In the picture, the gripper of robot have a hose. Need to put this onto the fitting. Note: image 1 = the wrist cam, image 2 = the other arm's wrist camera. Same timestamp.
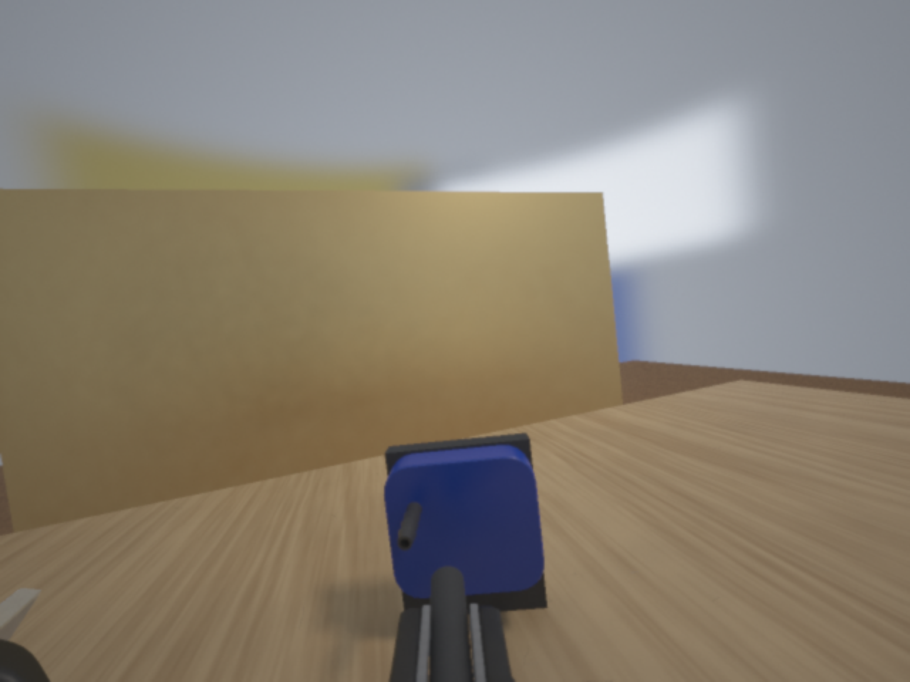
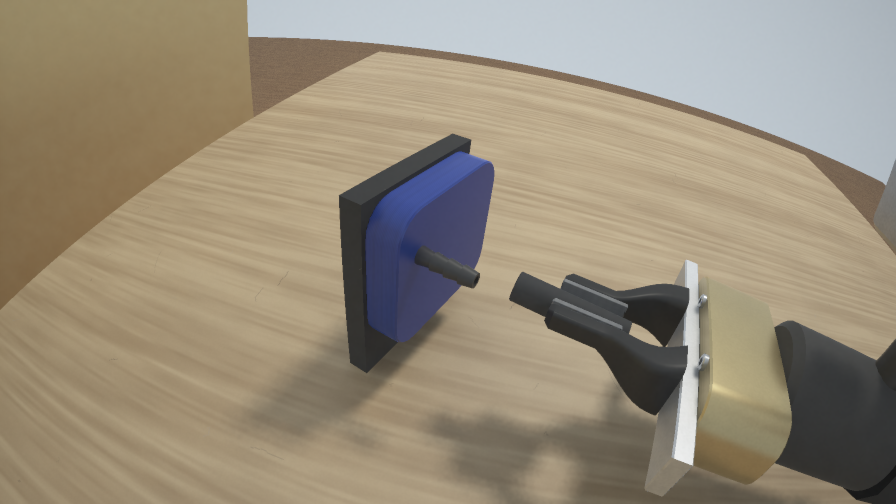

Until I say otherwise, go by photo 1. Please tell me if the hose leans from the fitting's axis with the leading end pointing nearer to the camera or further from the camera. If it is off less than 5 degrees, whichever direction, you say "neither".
neither
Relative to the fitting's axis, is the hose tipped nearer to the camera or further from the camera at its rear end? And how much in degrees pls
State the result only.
further, 3 degrees
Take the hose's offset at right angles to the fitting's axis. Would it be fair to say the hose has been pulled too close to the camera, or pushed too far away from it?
pushed
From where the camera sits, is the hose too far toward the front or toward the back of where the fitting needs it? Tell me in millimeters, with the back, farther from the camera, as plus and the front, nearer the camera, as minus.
+3.3 mm
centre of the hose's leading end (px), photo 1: (447, 580)
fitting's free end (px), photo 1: (404, 543)
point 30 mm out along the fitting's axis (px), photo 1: (382, 623)
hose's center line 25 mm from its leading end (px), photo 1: (450, 669)
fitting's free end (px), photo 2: (476, 280)
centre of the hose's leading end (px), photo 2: (515, 285)
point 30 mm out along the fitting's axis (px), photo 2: (566, 322)
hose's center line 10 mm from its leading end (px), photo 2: (542, 298)
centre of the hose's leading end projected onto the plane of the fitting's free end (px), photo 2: (493, 275)
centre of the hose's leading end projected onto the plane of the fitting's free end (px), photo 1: (448, 561)
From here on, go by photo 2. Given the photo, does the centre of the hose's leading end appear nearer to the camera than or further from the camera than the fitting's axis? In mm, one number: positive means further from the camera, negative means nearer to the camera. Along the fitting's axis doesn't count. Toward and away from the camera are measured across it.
15.9
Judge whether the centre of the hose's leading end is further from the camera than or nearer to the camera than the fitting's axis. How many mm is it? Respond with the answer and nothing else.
further, 15.9 mm
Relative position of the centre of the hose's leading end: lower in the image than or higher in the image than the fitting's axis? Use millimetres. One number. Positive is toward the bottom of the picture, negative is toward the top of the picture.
-3.8
